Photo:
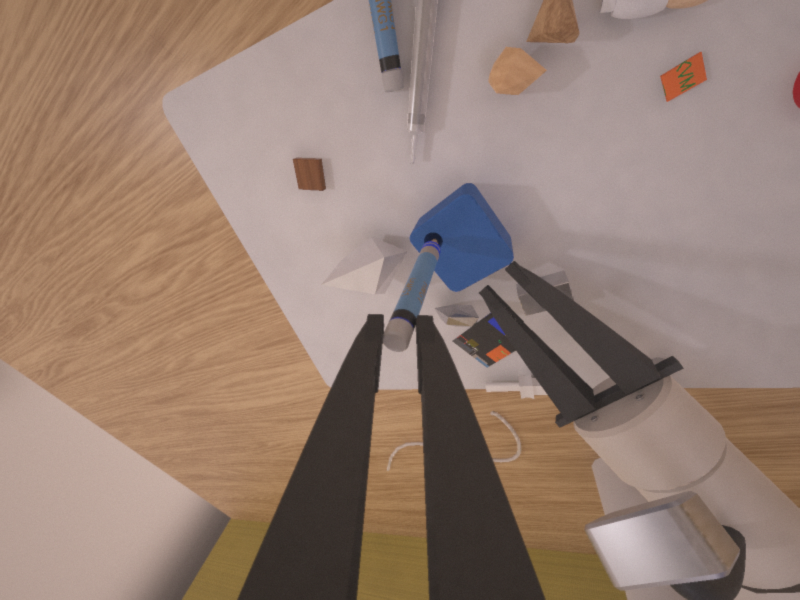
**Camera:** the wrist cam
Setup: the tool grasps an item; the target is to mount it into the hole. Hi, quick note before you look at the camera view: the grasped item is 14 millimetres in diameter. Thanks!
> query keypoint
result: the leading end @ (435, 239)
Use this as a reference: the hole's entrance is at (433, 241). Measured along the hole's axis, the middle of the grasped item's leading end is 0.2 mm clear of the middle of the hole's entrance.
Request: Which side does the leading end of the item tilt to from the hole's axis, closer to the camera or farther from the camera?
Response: closer
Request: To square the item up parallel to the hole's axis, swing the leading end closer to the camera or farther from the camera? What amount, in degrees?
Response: farther, 3 degrees
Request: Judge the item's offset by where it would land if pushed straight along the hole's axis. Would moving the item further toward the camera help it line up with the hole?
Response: No
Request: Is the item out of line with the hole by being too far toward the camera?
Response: Yes
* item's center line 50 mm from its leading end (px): (422, 272)
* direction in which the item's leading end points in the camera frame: [0.26, -0.59, 0.76]
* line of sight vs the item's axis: 27 degrees
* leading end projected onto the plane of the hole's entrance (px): (435, 239)
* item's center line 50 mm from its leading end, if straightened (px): (424, 269)
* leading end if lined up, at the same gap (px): (433, 241)
